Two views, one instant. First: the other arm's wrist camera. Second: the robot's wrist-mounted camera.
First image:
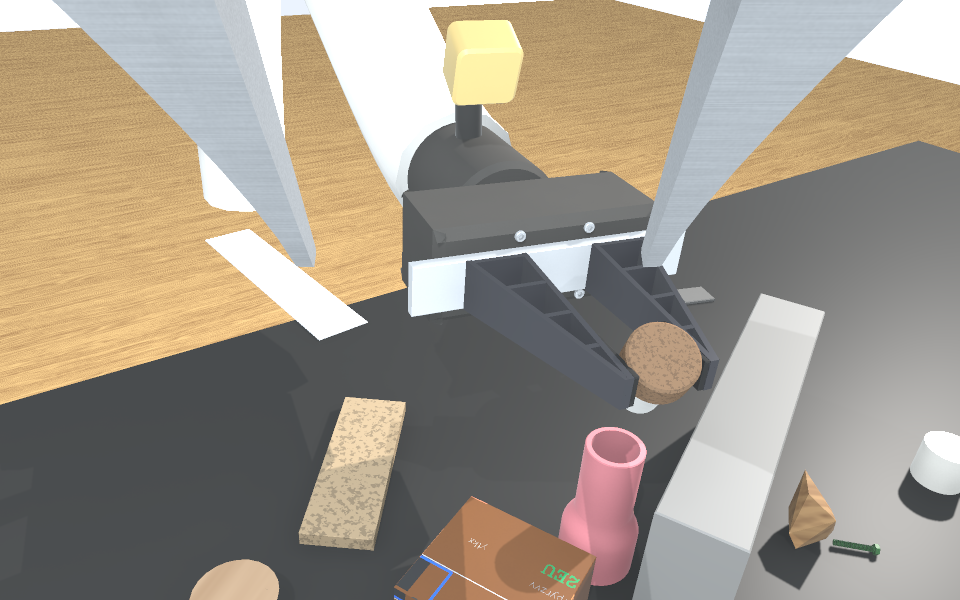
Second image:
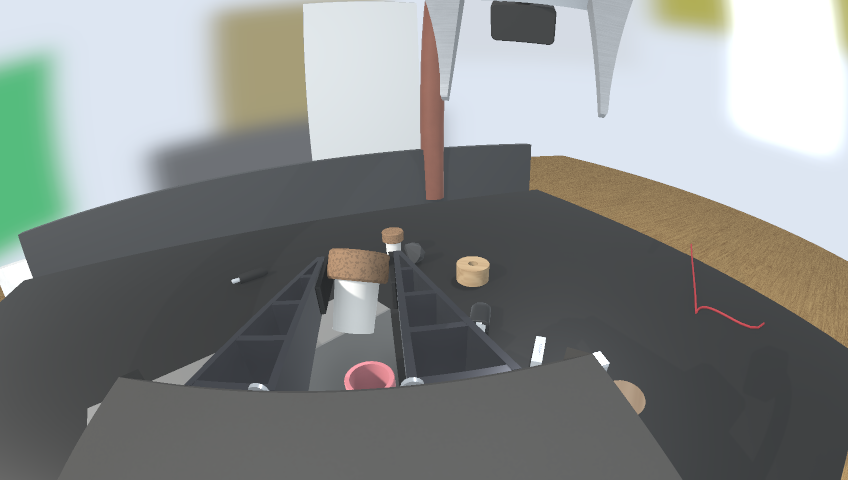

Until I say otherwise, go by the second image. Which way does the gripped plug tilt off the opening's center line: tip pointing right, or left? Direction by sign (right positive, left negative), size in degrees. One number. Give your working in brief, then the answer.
Tip at [353, 330]
30 mm back along its center line: [358, 263]
If it were straight, that would be at [342, 271]
The difference has a component of 17.5 px right
At about 2.35 px/mm, that's 17.5 / 2.35 = 7.4 mm
Its upper end leans asin(7.4 / 30) = 14° that way, so its tip points left
So: -14

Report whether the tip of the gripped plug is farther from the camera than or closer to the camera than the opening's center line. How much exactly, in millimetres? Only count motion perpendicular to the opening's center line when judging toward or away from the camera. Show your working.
The second image: tip at [353, 330], opening at [369, 377]
The first image: tip at [637, 391], opening at [615, 446]
Let g be the gap along the axis, d the offset away from the second image's camera, and s the offset to the right in the second image
s ≈ -3.0 mm
In the second image it looks 22.1 mm out along the axis: 0.69 g + 0.72 d + 0.01 s = 22.1
In the first image it looks 22.8 mm out along the axis: 0.77 g - 0.43 d - 0.48 s = 22.8
Solving: g = 29.3 mm, d = 2.7 mm
So: 2.7 mm farther

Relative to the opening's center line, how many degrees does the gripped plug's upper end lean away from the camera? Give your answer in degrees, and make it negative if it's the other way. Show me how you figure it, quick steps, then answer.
If it were straight, the gripped plug would be seen about 52° from end-on
It's seen about 81° from end-on
Its upper end leans 81 - 52 = 29° farther from the camera, so its tip points closer to the camera
So: 29
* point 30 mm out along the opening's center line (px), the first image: [627, 388]
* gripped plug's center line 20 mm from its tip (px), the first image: [652, 371]
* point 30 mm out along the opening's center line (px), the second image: [360, 331]
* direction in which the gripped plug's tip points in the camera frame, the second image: [-0.08, 0.99, -0.14]
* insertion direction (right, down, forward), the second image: [0.03, 0.92, 0.39]
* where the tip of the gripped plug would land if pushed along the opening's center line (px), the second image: [362, 375]
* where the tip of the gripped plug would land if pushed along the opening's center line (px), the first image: [625, 447]

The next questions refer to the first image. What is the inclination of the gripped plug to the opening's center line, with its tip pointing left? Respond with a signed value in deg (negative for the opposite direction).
11

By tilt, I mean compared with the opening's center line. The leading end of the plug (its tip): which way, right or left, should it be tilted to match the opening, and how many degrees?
Right, 11°
